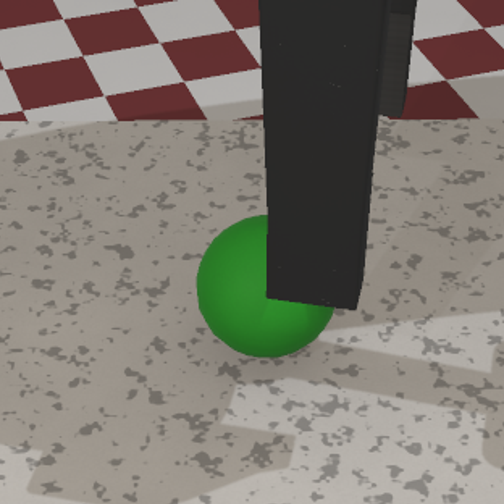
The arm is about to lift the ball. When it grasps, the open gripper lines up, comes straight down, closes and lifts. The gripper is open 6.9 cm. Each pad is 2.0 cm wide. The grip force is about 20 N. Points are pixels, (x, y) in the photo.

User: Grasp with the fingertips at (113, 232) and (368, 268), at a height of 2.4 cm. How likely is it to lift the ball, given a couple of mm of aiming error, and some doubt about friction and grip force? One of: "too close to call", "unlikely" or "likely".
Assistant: too close to call
